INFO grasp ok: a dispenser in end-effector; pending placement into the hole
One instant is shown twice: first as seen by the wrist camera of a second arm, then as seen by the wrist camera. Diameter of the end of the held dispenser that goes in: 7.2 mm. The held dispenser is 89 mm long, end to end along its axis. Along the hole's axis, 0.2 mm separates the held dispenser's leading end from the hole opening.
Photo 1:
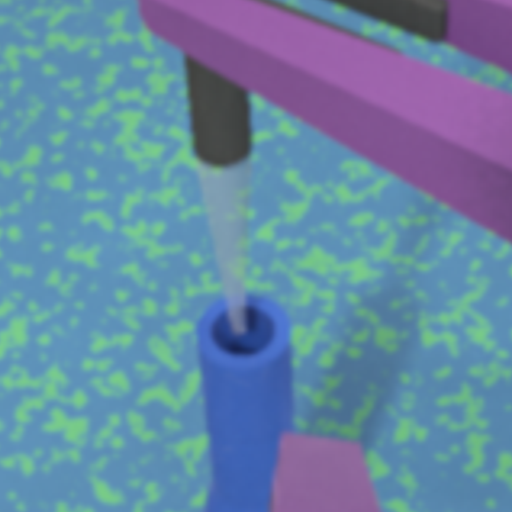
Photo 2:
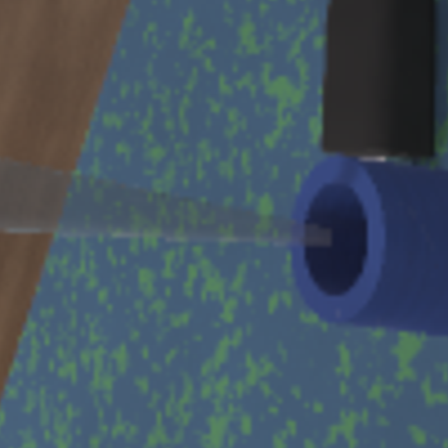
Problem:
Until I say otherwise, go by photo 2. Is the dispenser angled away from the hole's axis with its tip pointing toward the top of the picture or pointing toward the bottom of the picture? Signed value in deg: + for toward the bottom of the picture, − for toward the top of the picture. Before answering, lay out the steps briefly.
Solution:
Tip at (327, 236)
20 mm back along its center line: (93, 206)
If it were straight, that would be at (93, 206)
The difference has a component of 0.4 px toward the bottom of the picture
At about 12.27 px/mm, that's 0.4 / 12.27 = 0.0 mm
Its back end leans asin(0.0 / 20) = 0° that way
Answer: 0
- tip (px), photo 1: (237, 329)
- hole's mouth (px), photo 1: (243, 330)
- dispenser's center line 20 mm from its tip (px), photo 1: (230, 235)
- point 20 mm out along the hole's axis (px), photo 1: (235, 235)
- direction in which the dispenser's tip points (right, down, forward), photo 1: [0.05, 0.55, 0.83]
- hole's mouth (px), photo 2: (334, 238)
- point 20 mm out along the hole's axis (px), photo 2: (99, 207)
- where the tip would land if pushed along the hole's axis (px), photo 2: (329, 236)
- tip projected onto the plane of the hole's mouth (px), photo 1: (237, 330)
